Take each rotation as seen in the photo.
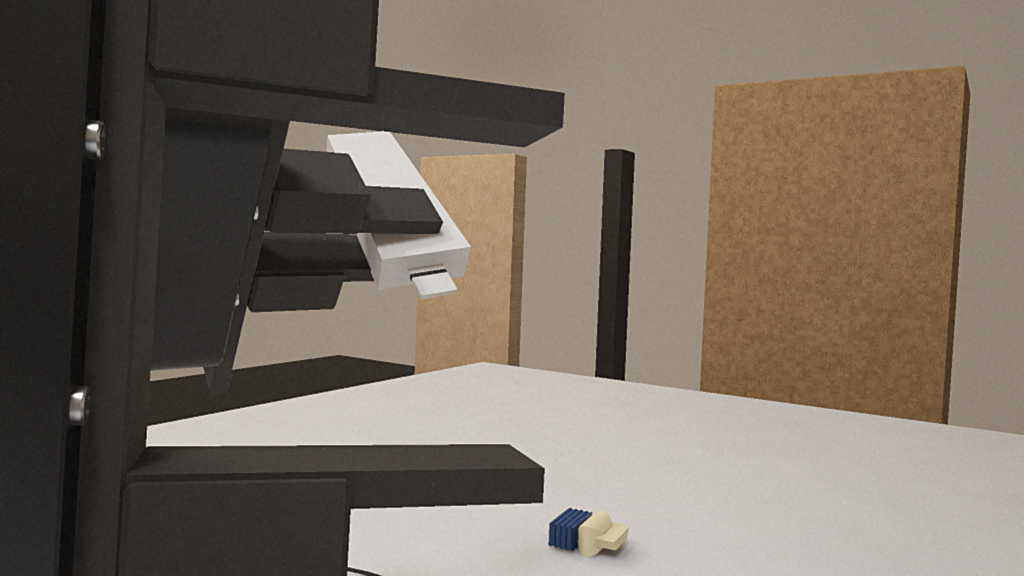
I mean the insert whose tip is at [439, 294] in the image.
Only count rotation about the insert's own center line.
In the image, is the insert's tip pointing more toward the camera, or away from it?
toward
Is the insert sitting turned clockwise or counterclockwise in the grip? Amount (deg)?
10.2° counterclockwise
